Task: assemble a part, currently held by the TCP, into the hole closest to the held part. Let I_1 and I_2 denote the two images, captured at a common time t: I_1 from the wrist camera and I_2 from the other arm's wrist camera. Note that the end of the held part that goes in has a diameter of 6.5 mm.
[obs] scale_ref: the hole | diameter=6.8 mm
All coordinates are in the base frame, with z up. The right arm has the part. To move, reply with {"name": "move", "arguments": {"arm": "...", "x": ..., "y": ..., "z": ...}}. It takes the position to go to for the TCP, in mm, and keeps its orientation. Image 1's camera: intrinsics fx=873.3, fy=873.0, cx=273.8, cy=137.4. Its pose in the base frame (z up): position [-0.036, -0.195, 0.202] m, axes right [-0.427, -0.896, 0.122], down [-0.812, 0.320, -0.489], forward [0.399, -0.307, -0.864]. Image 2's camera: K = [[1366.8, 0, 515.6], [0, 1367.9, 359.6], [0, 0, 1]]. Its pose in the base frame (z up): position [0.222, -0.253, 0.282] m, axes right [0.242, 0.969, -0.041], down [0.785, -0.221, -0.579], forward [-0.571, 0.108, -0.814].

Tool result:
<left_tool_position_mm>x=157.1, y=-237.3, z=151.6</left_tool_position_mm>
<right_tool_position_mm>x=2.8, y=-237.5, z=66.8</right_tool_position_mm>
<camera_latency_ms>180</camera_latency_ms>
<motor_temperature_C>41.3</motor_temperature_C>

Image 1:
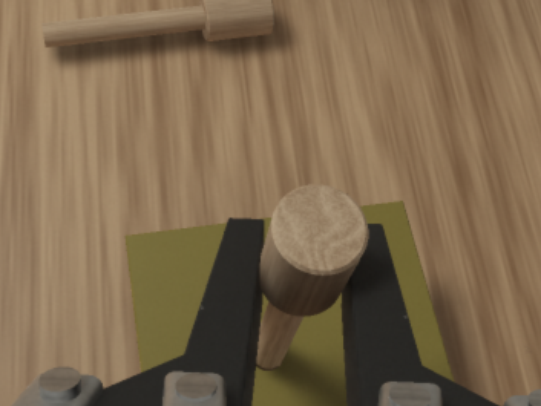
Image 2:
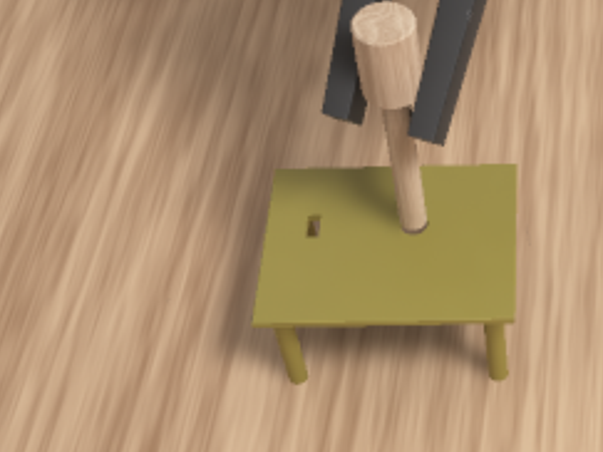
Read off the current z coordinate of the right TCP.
66.8 mm
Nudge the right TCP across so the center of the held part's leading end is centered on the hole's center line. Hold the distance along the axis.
{"name": "move", "arguments": {"arm": "right", "x": 2.8, "y": -237.5, "z": 66.8}}
